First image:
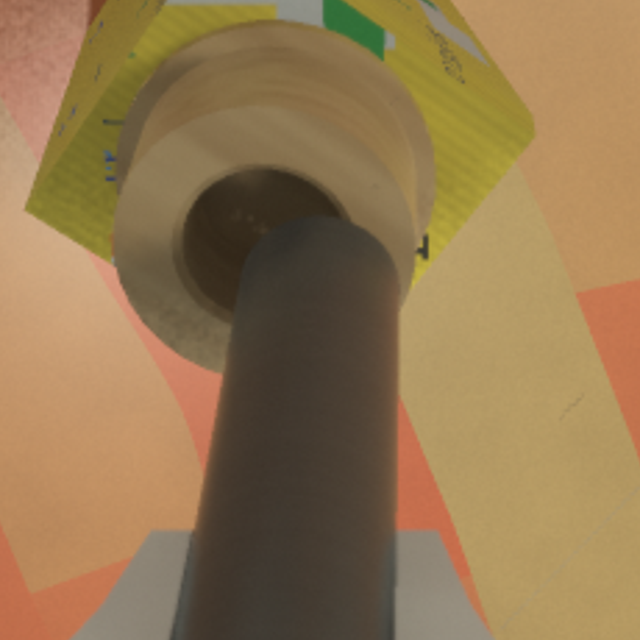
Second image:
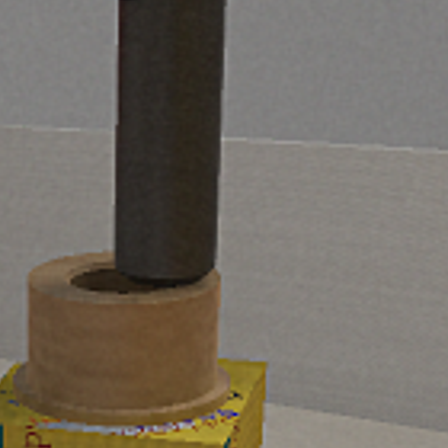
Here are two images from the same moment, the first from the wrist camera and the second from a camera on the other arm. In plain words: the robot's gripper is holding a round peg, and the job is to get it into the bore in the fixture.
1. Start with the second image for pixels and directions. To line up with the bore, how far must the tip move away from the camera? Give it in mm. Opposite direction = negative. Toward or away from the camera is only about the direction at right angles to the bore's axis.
1
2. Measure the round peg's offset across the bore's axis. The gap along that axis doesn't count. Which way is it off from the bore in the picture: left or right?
Right
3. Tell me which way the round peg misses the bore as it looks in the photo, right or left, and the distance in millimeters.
Right, 6 millimeters
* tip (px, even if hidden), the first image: [321, 279]
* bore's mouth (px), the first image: [264, 249]
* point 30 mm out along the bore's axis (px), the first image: [237, 413]
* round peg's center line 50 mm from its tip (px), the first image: [289, 597]
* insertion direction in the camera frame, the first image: [0.00, -0.50, 0.87]
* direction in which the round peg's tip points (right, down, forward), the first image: [0.00, -0.50, 0.87]
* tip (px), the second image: [164, 277]
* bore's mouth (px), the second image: [122, 276]
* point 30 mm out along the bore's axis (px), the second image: [127, 77]
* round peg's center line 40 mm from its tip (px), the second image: [172, 6]
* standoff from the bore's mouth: 0 mm
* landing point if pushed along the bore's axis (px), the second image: [164, 278]
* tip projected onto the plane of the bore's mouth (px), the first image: [321, 278]
